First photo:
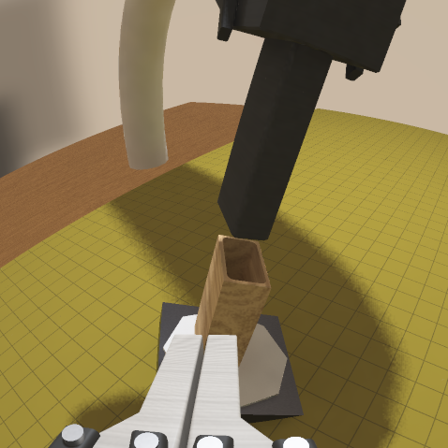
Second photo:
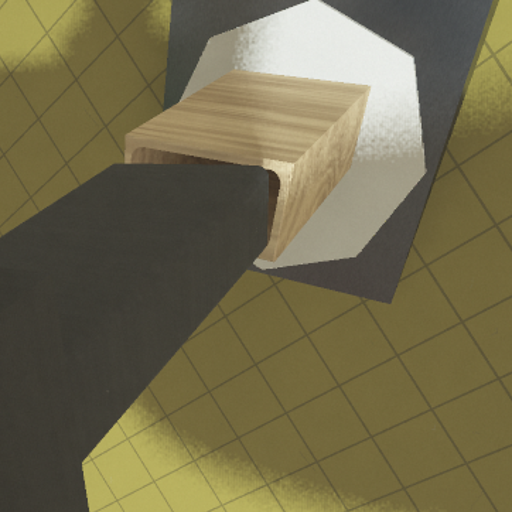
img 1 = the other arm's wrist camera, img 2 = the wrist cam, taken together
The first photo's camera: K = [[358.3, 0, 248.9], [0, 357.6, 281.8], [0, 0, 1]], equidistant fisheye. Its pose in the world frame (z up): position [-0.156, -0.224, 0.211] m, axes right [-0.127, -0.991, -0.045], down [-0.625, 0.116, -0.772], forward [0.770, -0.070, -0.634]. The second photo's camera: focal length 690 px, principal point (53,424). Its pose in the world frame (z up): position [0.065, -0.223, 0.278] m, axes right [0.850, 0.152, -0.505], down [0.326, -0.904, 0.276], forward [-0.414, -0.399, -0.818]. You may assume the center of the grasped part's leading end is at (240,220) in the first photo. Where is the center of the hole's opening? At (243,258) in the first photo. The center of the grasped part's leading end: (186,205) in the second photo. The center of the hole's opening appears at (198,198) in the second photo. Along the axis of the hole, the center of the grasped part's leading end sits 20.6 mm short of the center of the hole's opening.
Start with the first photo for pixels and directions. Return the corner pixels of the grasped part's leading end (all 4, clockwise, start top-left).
(218,202), (246,206), (266,240), (233,237)
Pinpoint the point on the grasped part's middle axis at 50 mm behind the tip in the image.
(268,131)
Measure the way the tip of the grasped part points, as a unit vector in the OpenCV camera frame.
[-0.27, 0.77, 0.58]
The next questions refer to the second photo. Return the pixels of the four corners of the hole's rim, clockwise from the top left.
(131,145), (283,171), (267,253), (127,221)
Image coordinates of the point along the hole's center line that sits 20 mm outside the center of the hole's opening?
(166,226)
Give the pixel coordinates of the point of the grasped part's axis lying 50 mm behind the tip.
(77,298)
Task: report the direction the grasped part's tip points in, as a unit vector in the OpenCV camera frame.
[0.53, -0.55, 0.65]
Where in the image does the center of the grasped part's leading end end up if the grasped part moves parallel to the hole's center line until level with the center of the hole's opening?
(219,177)
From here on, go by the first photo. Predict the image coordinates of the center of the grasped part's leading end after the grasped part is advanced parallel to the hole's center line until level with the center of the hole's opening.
(231,252)
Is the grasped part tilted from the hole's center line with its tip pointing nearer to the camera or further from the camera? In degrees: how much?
0 degrees
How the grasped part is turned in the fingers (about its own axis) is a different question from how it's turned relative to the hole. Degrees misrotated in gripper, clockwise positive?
-9°
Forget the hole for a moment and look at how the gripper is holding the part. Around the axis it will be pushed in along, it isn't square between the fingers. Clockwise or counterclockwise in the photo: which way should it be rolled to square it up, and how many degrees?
clockwise, 9 degrees
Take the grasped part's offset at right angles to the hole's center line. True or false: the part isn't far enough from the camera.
False
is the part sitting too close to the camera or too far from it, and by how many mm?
too far from the camera, 3 mm
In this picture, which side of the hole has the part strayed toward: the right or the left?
It has strayed toward the left.
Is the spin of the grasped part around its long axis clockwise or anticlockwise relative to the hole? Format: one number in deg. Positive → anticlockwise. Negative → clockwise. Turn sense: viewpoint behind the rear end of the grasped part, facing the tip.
9
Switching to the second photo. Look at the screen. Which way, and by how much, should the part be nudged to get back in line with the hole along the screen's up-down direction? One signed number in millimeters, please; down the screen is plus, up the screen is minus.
+6 mm
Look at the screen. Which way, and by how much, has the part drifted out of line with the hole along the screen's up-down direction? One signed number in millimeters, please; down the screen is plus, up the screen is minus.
-6 mm
